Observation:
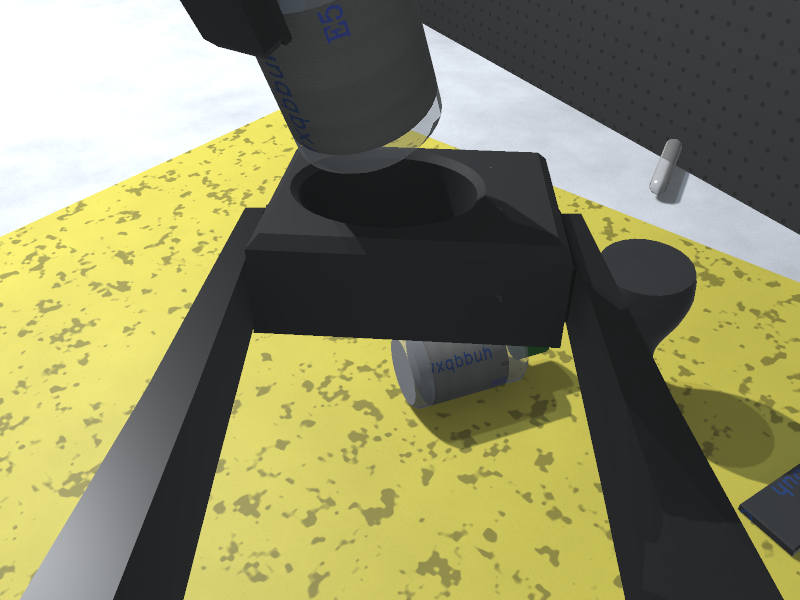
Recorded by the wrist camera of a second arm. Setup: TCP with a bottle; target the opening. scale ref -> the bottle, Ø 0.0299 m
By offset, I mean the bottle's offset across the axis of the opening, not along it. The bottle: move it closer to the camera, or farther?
Farther
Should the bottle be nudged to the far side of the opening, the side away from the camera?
Yes
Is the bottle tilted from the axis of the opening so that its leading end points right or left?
right
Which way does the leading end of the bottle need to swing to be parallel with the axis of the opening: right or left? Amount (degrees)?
left, 15°
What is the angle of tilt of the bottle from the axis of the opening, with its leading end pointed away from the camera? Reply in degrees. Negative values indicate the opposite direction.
21
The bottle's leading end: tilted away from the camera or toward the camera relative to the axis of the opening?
away
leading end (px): (370, 127)
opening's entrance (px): (388, 184)
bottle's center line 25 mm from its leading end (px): (331, 17)
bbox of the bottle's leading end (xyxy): [309, 85, 433, 173]
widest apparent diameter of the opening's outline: 180 px
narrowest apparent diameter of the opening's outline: 72 px
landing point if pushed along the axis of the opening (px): (371, 187)
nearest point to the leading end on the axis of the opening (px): (388, 124)
